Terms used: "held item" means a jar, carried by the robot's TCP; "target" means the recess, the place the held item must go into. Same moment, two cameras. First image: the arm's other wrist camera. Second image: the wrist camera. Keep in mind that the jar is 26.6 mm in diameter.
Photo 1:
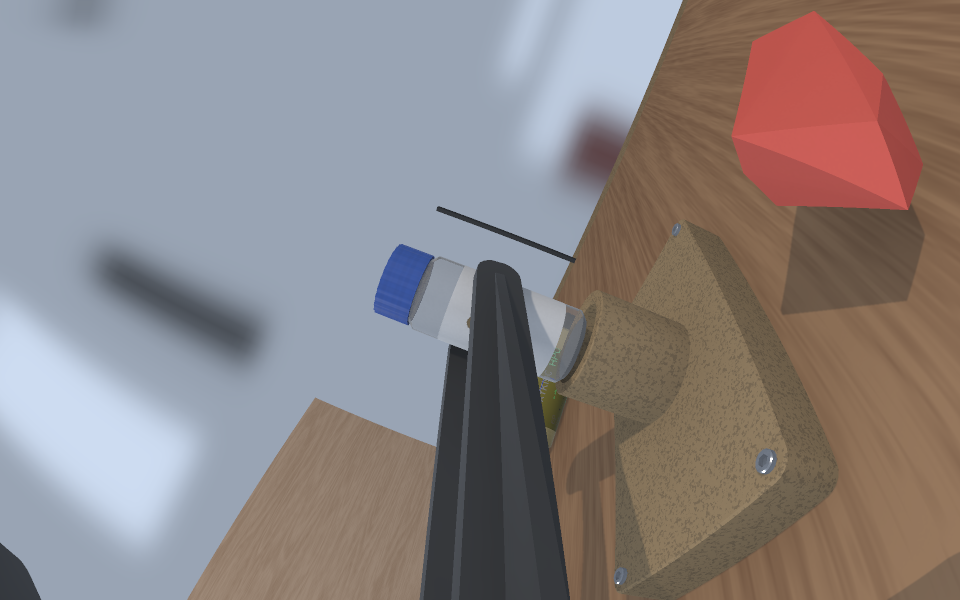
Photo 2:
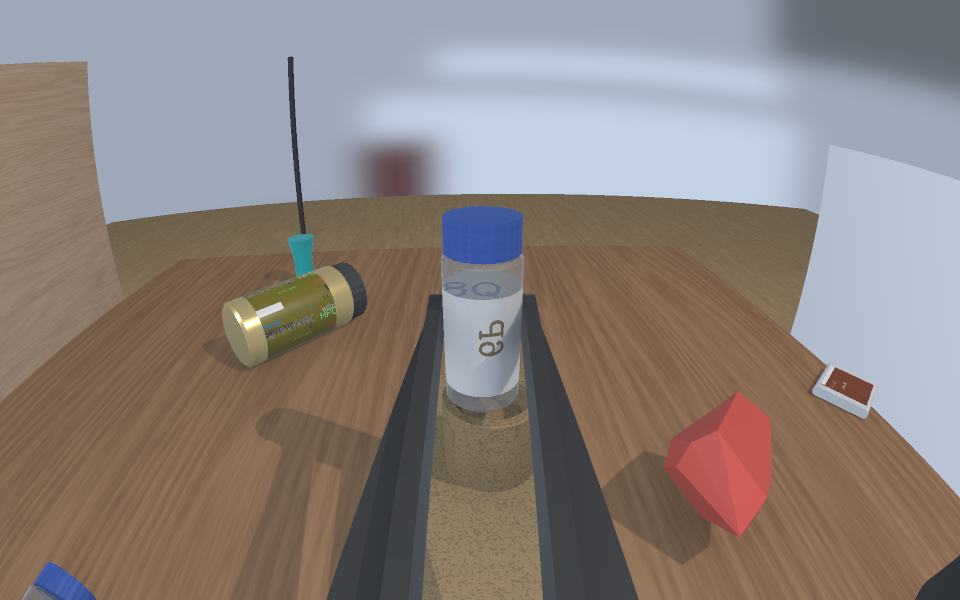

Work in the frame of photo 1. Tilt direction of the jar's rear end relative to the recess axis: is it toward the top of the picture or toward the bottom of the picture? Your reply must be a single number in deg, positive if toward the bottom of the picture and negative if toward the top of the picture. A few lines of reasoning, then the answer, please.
Leading end at [572, 348]
50 mm back along its center line: [436, 296]
If it were straight, that would be at [436, 296]
The difference has a component of 0.0 px toward the top of the picture
At about 2.95 px/mm, that's 0.0 / 2.95 = 0.0 mm
Its rear end leans asin(0.0 / 50) = 0° that way
Answer: 0

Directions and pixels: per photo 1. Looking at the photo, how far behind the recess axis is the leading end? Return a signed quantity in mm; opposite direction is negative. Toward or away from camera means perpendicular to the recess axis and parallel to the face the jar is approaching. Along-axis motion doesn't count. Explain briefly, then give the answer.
Photo 1: leading end at [572, 348], recess at [577, 341]
Photo 2: leading end at [482, 393], recess at [492, 395]
Let g be the gap along the axis, d the offset away from photo 1's camera, and s the offset downward in photo 1
s ≈ 2.7 mm
In photo 1 it looks 0.7 mm out along the axis: 0.97 g + 0.24 d = 0.7
In photo 2 it looks -3.7 mm across the axis (right is positive): -0.59 d - 0.81 s = -3.7
Solving: g = 0.1 mm, d = 2.6 mm
Answer: 2.6

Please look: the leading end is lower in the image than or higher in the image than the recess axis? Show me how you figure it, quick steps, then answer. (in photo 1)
Leading end at [572, 348], recess at [577, 341]
Gap along the axis ≈ 0.2 mm
Pushed straight in, it lands at [572, 348]
Its miss has a component of 7.9 px toward the bottom of the picture
Scale that way ≈ 2.92 px/mm
Offset = 7.9 / 2.92 = 2.7 mm
Answer: Lower

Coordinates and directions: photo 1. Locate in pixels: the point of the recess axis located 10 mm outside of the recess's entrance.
[550, 331]

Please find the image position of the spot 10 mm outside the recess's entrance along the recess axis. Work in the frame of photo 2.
[492, 372]

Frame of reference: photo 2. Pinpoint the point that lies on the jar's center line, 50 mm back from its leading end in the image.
[482, 267]

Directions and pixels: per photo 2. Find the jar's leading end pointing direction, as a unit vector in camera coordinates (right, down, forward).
[0.00, 0.91, 0.41]

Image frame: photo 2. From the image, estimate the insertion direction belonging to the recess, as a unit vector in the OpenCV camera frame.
[0.00, 0.91, 0.41]

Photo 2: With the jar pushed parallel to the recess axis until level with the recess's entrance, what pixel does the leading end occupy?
[482, 394]
